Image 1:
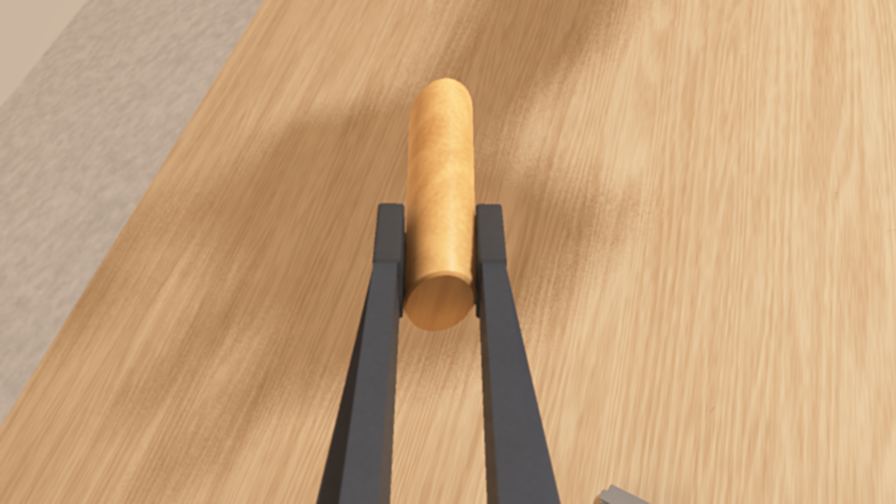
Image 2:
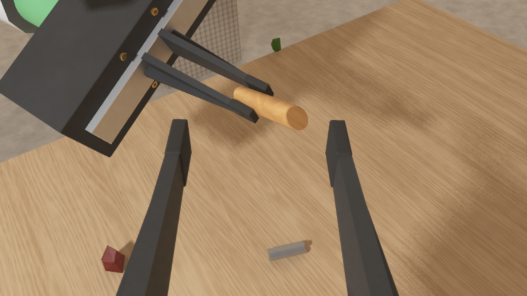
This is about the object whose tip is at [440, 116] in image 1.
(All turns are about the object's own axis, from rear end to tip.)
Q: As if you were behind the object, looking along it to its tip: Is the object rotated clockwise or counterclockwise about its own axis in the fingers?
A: Clockwise
